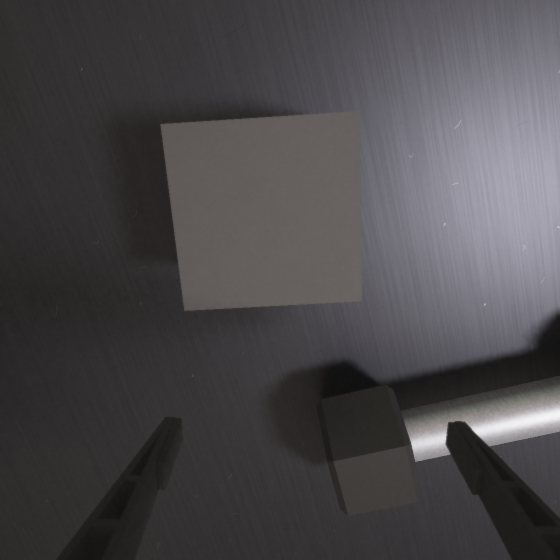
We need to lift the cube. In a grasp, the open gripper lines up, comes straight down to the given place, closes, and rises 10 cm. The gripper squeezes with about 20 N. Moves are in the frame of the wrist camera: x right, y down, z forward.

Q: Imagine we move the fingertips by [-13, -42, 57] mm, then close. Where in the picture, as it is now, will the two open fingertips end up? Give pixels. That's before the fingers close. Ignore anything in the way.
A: [181, 288] and [367, 290]

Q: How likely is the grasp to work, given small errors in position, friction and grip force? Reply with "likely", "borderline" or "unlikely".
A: unlikely
